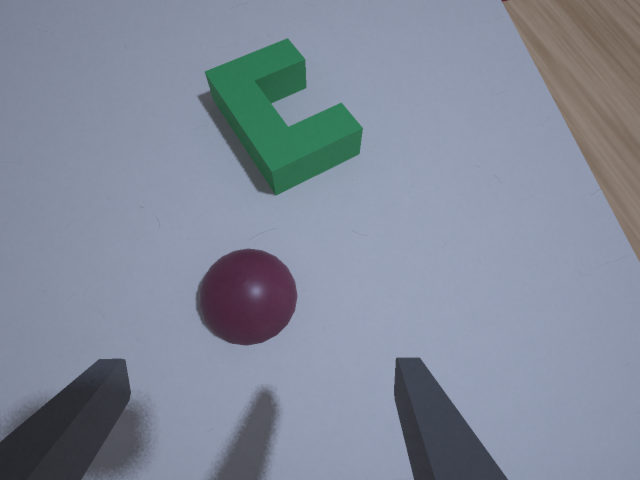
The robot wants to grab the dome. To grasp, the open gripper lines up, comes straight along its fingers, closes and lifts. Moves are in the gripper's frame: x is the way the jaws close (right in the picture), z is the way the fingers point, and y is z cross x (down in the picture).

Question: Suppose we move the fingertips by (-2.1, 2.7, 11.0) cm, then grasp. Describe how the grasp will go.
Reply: It's held firmly, and lifts cleanly.

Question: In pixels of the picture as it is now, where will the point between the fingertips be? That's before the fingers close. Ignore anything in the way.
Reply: (251, 293)

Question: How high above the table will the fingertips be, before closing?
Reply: 1.2 cm

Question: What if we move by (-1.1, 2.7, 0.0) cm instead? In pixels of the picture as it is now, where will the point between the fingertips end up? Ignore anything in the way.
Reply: (230, 451)

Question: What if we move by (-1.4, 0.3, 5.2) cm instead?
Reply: (242, 300)
